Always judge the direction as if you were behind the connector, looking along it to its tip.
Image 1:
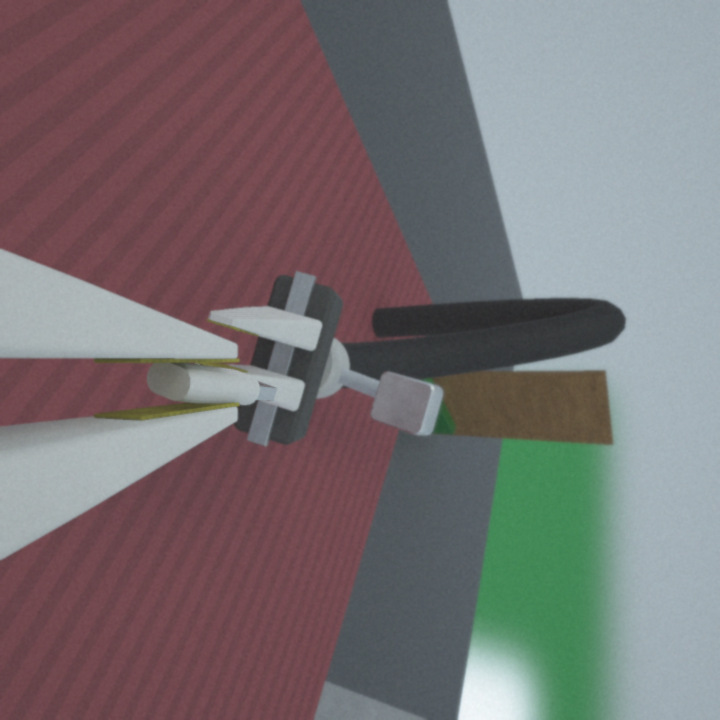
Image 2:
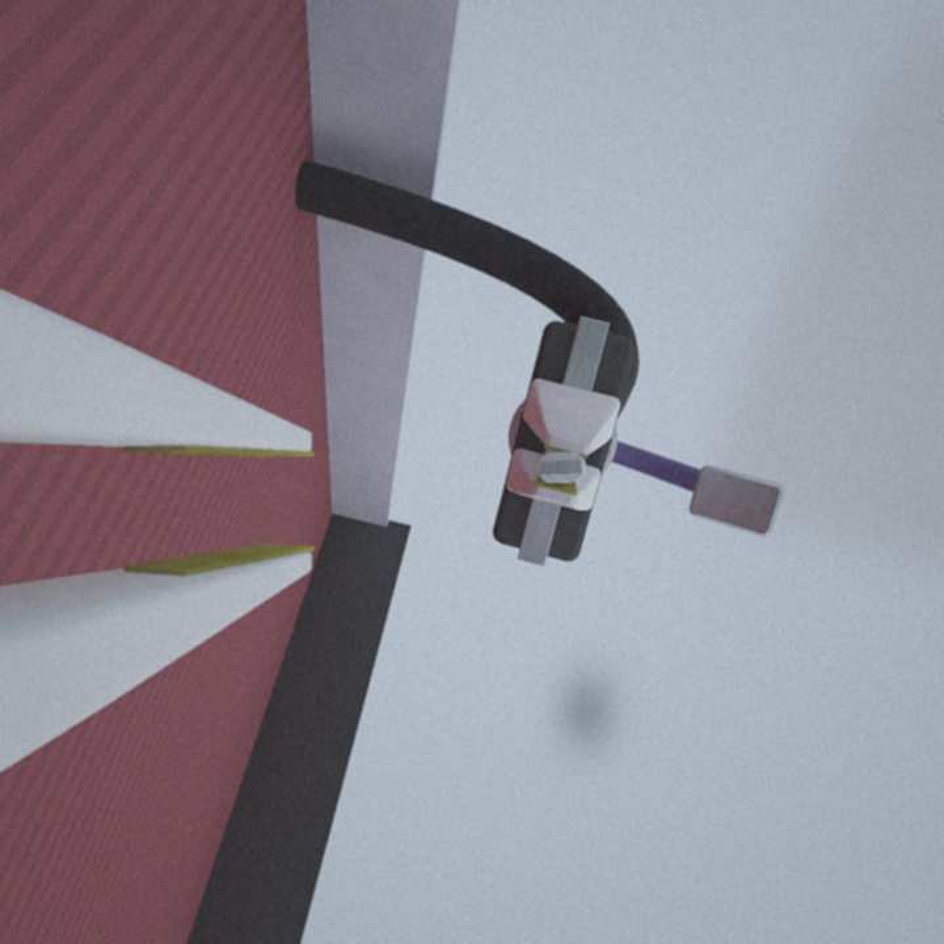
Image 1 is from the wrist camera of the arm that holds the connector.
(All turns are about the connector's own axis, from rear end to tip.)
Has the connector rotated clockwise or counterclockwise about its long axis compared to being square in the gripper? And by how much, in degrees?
17 degrees clockwise
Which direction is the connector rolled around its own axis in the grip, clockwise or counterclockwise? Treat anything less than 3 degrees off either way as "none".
clockwise
